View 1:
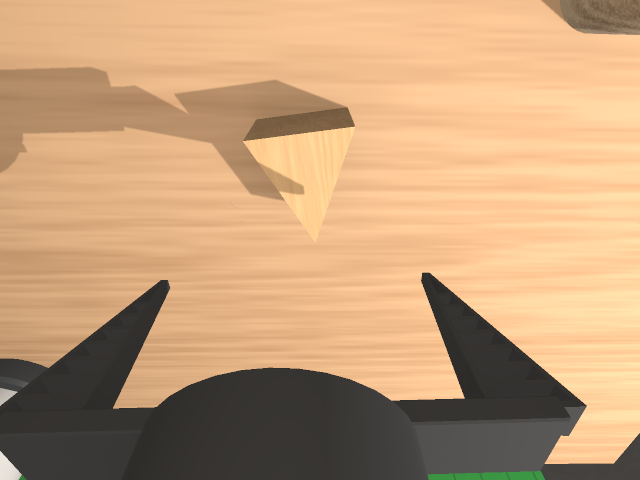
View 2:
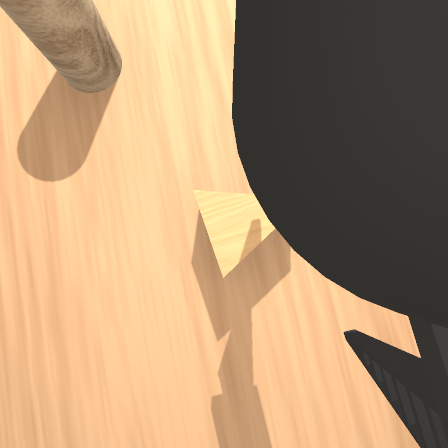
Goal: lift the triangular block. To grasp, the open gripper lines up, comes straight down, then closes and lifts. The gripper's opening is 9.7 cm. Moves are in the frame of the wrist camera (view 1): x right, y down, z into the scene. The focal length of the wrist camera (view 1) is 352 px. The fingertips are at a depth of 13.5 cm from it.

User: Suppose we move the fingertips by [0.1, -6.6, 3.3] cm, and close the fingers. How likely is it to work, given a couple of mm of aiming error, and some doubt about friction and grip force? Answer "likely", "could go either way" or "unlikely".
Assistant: could go either way

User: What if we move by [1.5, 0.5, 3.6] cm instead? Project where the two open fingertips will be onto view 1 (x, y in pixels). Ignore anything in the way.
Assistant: [230, 284] and [430, 278]
